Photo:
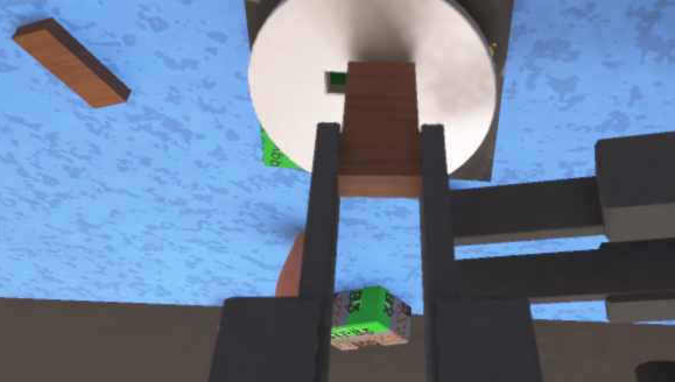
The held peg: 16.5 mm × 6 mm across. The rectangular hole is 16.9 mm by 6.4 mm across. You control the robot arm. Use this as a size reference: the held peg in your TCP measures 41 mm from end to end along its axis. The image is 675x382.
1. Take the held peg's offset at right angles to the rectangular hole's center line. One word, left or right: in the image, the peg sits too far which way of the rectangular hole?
right

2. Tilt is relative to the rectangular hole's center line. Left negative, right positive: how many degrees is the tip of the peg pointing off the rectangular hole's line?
-7°

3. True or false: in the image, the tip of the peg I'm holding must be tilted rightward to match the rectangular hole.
True

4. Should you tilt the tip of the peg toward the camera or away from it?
away

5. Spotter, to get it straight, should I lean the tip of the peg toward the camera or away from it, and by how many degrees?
Away from the camera, 3°

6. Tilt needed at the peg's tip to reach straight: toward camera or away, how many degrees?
Away, 3°

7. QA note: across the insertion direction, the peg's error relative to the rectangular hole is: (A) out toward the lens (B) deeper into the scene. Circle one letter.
A

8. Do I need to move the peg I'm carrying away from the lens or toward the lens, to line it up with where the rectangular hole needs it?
I need to move it away from the lens.
